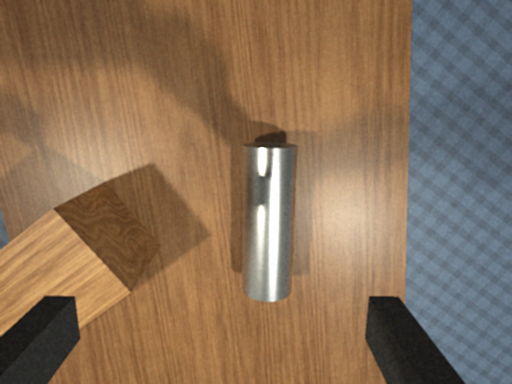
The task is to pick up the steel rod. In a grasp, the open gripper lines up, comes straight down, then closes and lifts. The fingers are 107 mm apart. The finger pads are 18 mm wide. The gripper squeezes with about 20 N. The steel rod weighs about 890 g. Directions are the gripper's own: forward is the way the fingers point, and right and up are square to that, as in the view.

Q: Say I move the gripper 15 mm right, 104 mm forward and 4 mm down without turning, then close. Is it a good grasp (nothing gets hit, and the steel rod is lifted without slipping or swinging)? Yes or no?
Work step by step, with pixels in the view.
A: Open fingertips: (178, 228) and (338, 229)
Their height above the table: 34 mm
Way in: clear.
The fingers overlap it by 3 mm from their tips.
They meet a corner or a slope.
That's too steep for friction to hold.
Answer: No
